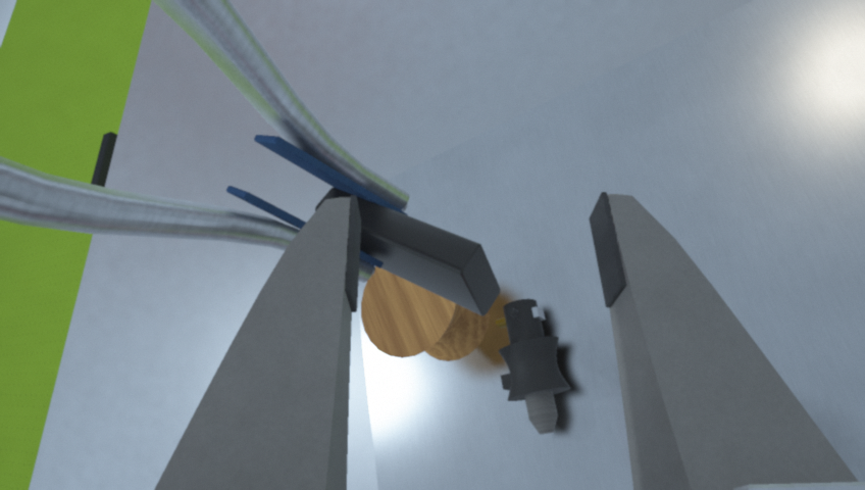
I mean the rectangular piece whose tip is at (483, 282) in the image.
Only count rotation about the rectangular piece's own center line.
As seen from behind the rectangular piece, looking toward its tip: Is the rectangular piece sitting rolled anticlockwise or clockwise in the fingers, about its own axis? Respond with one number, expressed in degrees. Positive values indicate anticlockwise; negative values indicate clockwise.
17
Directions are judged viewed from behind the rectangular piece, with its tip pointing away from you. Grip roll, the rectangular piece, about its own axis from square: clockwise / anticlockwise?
anticlockwise
